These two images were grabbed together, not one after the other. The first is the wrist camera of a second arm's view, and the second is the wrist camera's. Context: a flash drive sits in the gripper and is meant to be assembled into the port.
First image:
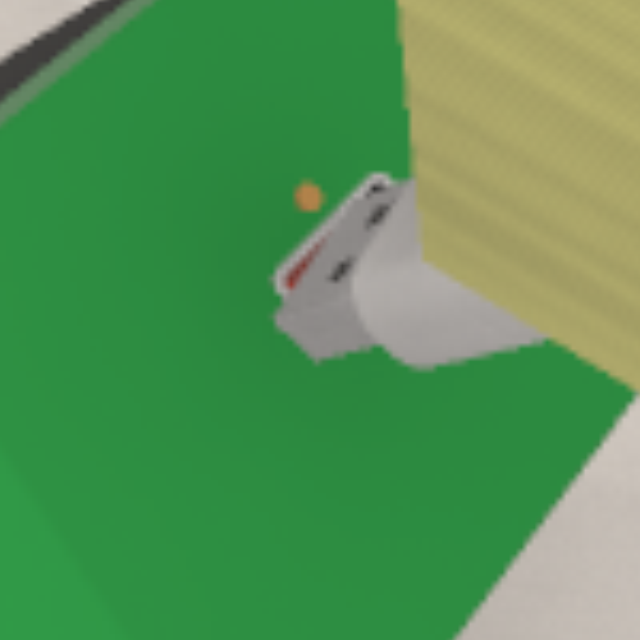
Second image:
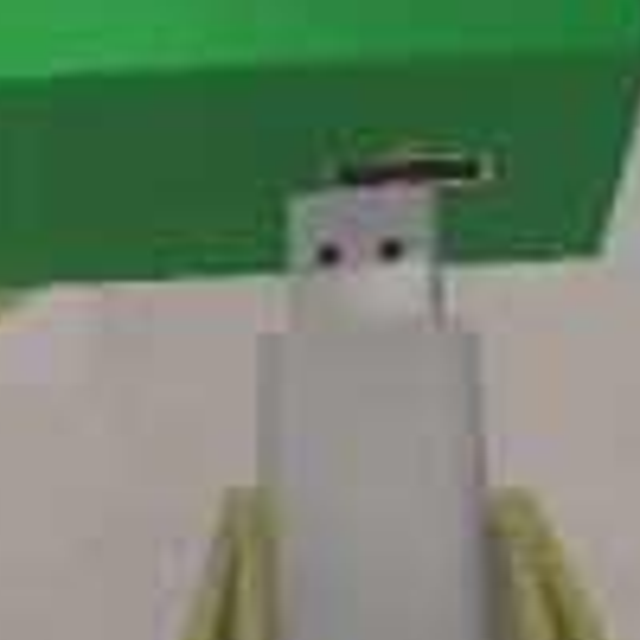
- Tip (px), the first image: [334, 279]
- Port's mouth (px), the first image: [352, 255]
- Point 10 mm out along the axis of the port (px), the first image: [436, 223]
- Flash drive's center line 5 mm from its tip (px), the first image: [376, 266]
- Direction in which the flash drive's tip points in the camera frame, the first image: [-0.73, 0.14, 0.67]
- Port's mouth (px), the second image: [407, 171]
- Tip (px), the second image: [361, 196]
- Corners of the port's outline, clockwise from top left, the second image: [333, 164], [482, 156], [480, 178], [335, 186]
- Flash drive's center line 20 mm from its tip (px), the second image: [370, 434]
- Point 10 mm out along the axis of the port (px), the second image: [415, 284]
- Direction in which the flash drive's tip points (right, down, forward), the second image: [-0.01, -0.90, 0.43]
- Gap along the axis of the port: 2 mm
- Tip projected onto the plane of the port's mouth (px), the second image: [360, 172]
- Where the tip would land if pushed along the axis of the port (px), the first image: [317, 285]
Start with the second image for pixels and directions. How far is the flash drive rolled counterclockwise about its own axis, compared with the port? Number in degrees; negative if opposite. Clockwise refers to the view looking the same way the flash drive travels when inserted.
10
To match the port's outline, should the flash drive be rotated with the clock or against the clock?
with
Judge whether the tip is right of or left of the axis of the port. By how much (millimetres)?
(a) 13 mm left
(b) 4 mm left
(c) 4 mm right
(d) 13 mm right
b
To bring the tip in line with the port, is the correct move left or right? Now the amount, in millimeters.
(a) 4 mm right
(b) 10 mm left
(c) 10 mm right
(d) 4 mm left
a
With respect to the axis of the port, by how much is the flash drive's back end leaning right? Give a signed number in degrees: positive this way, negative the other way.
-1
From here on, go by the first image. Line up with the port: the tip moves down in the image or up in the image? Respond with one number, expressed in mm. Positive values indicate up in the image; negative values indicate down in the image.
1
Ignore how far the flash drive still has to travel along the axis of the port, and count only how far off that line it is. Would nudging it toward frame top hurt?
No
